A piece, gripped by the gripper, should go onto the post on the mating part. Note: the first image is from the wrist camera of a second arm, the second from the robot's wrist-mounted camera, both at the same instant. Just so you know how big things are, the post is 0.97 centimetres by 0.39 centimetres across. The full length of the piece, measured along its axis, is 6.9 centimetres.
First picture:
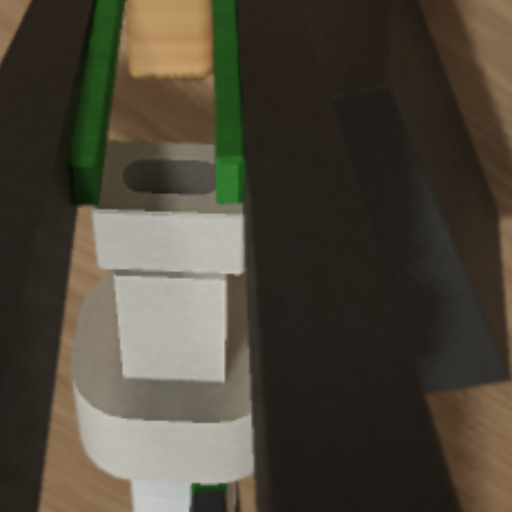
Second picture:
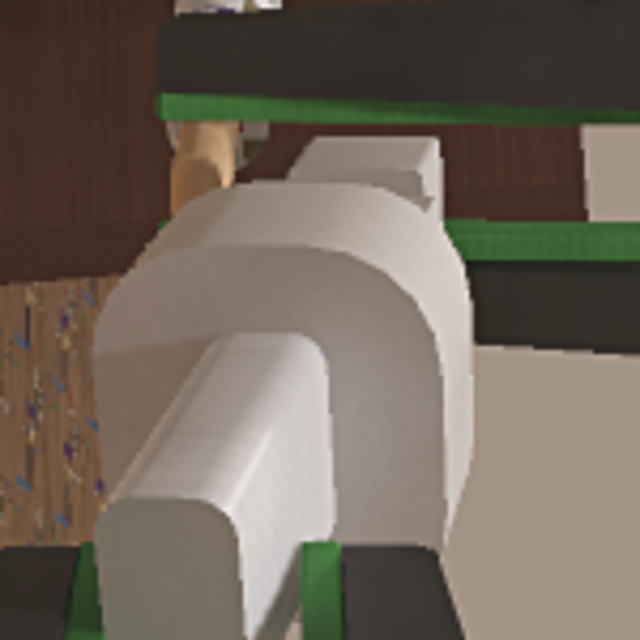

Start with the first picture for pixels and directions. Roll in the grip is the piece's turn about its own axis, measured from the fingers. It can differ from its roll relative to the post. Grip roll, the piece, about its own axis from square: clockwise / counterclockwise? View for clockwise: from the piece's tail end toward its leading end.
Counterclockwise

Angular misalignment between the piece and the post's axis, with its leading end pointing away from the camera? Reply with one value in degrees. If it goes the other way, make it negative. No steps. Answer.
-10

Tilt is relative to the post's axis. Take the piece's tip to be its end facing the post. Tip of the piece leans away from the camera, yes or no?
No

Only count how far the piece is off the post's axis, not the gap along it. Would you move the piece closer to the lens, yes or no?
No
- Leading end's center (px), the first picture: (172, 176)
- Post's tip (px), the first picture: (172, 76)
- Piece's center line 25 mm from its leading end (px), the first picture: (177, 317)
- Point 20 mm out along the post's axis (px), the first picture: (176, 212)
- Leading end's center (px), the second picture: (379, 236)
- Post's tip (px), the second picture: (196, 217)
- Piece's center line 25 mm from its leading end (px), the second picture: (322, 343)
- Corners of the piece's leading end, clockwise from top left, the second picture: (310, 135), (440, 136), (446, 334), (321, 332)
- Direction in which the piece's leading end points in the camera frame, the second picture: [0.12, -0.44, 0.89]
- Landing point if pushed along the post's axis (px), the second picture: (378, 224)
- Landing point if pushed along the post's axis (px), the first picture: (171, 153)
